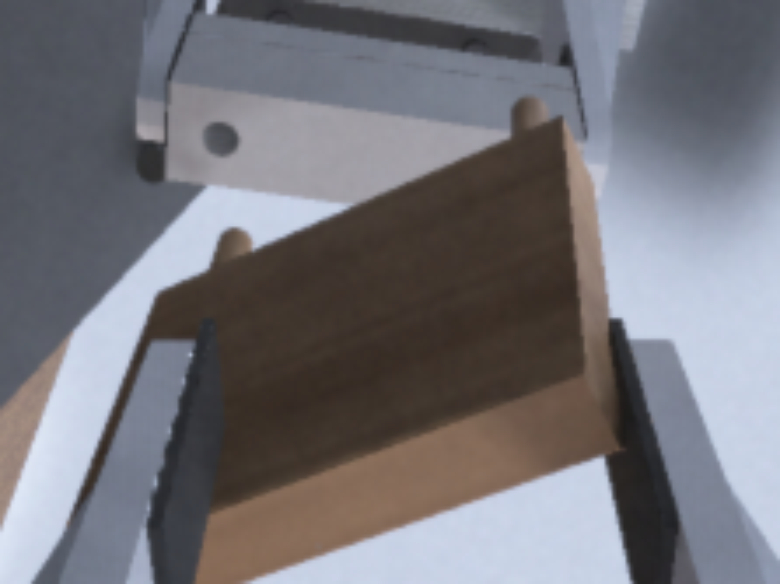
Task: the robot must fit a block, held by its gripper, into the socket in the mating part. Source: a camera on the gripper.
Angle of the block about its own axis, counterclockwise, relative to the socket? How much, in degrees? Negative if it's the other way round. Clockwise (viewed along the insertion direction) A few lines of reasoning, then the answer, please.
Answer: Across its leading end, its midline runs from (222, 246) to (545, 104)
Matched to the socket, that would run from (196, 149) to (556, 206)
So it's rolled about 35° counterclockwise
=> 35
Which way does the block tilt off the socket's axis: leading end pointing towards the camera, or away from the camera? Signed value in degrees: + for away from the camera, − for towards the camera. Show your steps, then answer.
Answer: Leading end at (377, 178)
50 mm back along its center line: (337, 431)
If it were straight, that would be at (358, 443)
The difference has a component of 9.7 px towards the camera
At about 9.09 px/mm, that's 9.7 / 9.09 = 1.1 mm
Its back end leans asin(1.1 / 50) = 1° that way, so its leading end points away from the camera
=> 1
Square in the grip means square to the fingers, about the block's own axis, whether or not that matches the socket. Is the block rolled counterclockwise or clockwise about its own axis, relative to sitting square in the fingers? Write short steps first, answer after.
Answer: Across its leading end, its midline runs from (222, 246) to (545, 104)
Square in the fingers, that would run from (196, 174) to (560, 182)
So it's rolled about 27° counterclockwise
=> counterclockwise
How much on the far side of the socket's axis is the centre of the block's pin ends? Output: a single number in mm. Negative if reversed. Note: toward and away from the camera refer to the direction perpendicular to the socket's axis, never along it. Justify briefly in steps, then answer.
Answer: Leading end at (377, 178), socket at (373, 161)
Gap along the axis ≈ 12.9 mm
Pushed straight in, it lands at (381, 129)
Its miss has a component of 32.1 px towards the camera
Scale that way ≈ 7.43 px/mm
Offset = 32.1 / 7.43 = 4.3 mm
=> -4.3
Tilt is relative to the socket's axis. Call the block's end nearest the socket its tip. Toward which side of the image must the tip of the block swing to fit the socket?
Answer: Left
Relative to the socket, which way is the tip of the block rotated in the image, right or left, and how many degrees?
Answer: Right, 2 degrees
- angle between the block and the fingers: 5 degrees
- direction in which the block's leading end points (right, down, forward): [0.04, -0.60, 0.80]
